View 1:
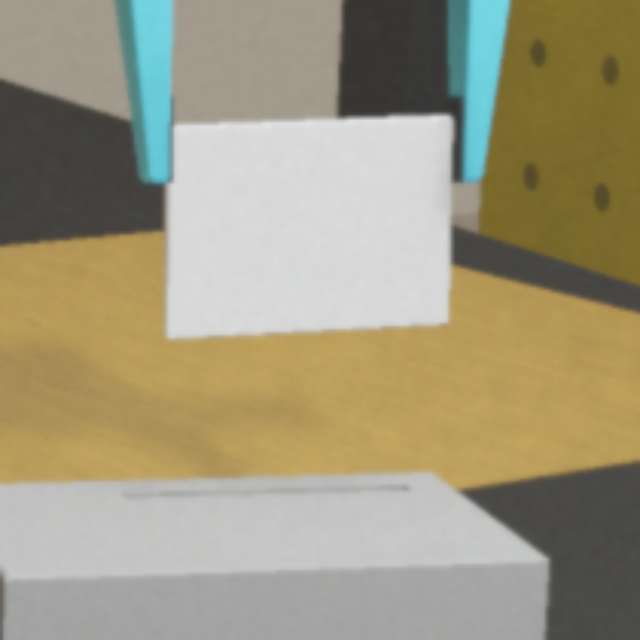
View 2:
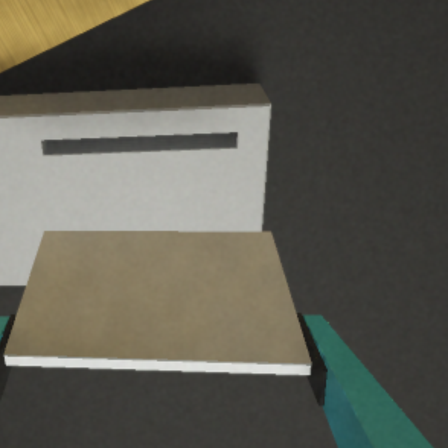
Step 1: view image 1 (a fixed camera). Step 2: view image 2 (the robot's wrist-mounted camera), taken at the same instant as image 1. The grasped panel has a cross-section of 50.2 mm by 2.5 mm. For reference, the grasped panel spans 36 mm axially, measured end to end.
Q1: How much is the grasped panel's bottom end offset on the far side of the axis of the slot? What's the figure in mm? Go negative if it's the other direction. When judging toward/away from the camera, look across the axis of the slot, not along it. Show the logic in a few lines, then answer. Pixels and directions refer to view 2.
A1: View 2: leading end at [155, 235], slot at [138, 144]
View 1: leading end at [307, 330], slot at [266, 490]
Let g be the gap along the axis, d the offset away from view 2's camera, and s the offset to the right in view 2
s ≈ 3.5 mm
In view 2 it looks 20.4 mm out along the axis: 0.44 g + 0.9 d - 0.02 s = 20.4
In view 1 it looks 27.8 mm out along the axis: 0.97 g - 0.24 d + 0.07 s = 27.8
Solving: g = 30.4 mm, d = 7.9 mm
Answer: 7.9
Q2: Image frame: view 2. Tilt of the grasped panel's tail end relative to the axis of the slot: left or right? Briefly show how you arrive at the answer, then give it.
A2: Leading end at [155, 235]
30 mm back along its center line: [153, 336]
If it were straight, that would be at [159, 336]
The difference has a component of 6.6 px left
At about 5.76 px/mm, that's 6.6 / 5.76 = 1.1 mm
Its tail end leans asin(1.1 / 30) = 2° that way, so its leading end points right
Answer: Left
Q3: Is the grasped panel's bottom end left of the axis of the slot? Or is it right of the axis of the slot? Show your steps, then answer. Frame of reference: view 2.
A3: Leading end at [155, 235], slot at [138, 144]
Gap along the axis ≈ 30.4 mm
Pushed straight in, it lands at [151, 169]
Its miss has a component of 13.2 px right
Scale that way ≈ 3.71 px/mm
Offset = 13.2 / 3.71 = 3.6 mm
Answer: Right
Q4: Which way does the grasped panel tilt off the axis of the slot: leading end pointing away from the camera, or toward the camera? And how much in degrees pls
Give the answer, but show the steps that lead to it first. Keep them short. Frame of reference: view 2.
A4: If it were straight, the grasped panel would be seen about 36° from end-on
It's seen about 36° from end-on
Its tail end leans 36 - 36 = 0°
Answer: 0 degrees
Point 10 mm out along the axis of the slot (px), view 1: [269, 434]
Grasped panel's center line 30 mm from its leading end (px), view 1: [309, 158]
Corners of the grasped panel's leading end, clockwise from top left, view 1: [164, 335], [443, 321], [448, 324], [168, 339]
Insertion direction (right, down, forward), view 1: [-0.04, 0.98, 0.18]
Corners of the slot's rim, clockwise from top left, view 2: [40, 140], [237, 132], [237, 147], [42, 155]
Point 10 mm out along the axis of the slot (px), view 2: [138, 161]
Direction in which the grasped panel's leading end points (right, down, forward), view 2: [0.10, -0.46, 0.88]
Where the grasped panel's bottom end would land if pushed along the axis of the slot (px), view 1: [299, 501]
